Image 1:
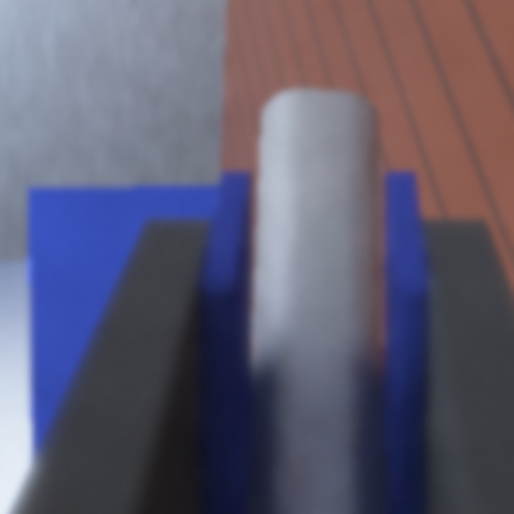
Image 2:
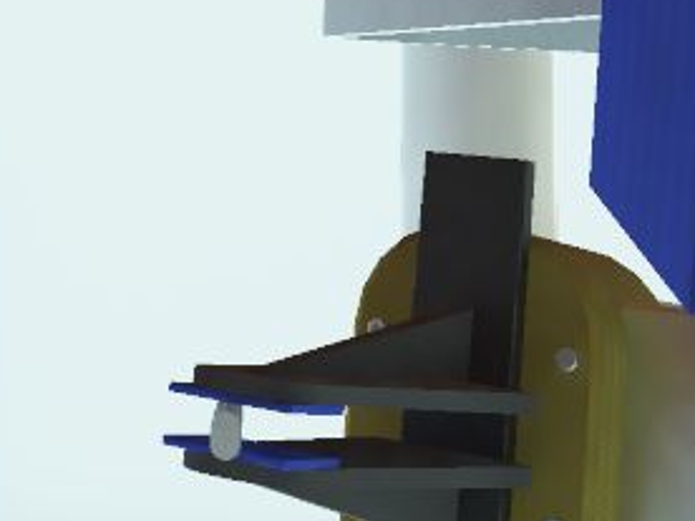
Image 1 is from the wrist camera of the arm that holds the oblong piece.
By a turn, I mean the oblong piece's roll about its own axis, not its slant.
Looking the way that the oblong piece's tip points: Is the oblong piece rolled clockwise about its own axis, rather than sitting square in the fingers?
Yes
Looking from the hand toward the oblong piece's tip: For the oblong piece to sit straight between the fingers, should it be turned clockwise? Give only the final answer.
No
